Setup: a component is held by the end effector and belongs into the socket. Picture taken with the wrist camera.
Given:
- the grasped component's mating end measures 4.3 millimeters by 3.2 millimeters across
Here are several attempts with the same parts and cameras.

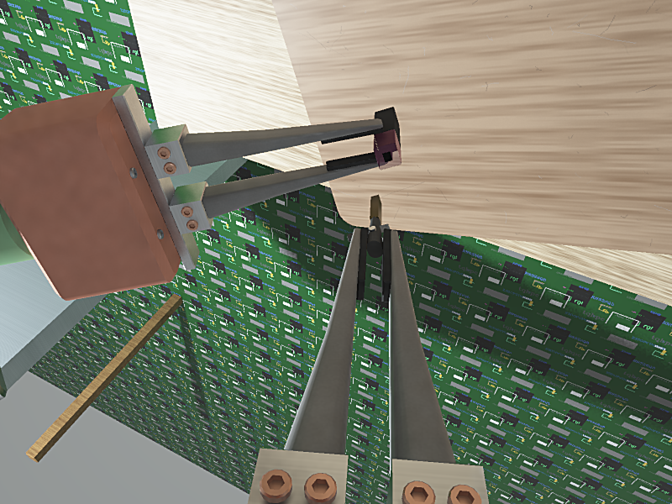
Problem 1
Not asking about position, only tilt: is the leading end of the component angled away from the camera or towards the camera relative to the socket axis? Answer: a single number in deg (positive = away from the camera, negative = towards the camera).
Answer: 3

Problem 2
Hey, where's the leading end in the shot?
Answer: [376, 200]

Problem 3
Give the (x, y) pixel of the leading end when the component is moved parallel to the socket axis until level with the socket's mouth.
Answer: [377, 143]

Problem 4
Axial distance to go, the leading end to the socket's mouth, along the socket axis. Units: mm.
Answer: 50 mm

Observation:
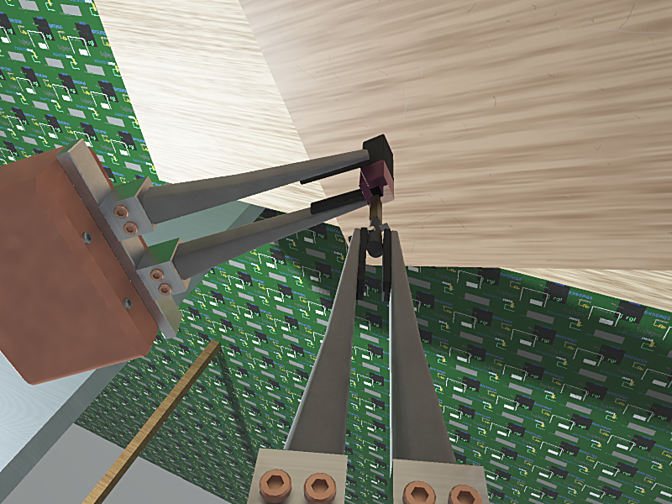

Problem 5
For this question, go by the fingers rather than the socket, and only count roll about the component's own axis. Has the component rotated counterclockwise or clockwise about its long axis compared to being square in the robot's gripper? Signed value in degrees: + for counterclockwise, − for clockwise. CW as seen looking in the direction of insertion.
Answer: 27

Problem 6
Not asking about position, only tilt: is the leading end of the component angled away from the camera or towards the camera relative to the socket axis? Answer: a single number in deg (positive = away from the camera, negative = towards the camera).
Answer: 0

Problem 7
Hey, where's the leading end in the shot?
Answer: [376, 200]

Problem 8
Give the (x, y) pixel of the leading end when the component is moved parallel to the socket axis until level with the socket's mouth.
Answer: [376, 192]

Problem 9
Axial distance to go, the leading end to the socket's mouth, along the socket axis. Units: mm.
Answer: 6 mm

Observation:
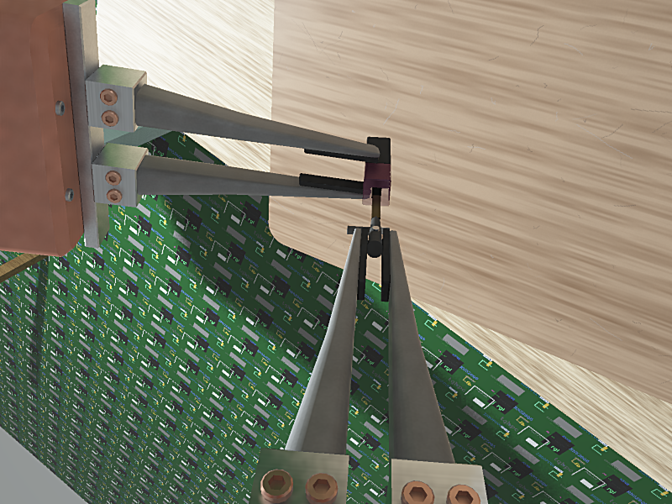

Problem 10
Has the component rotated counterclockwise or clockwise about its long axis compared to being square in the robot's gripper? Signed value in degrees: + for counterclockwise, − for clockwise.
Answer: 0

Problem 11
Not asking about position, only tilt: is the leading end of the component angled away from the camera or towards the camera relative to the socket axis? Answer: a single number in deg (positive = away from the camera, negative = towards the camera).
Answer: 0

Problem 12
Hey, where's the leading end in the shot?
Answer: [376, 200]

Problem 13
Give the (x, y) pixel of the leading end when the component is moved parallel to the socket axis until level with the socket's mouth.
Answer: [376, 193]

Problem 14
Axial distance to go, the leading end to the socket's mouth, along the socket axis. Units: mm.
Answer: 6 mm
